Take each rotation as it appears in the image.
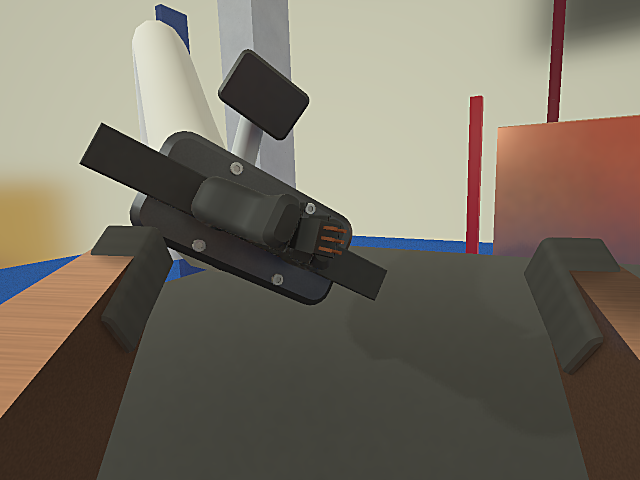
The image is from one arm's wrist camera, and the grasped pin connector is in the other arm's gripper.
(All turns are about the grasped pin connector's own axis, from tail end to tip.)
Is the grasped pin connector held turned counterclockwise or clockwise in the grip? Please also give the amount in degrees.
counterclockwise, 12°
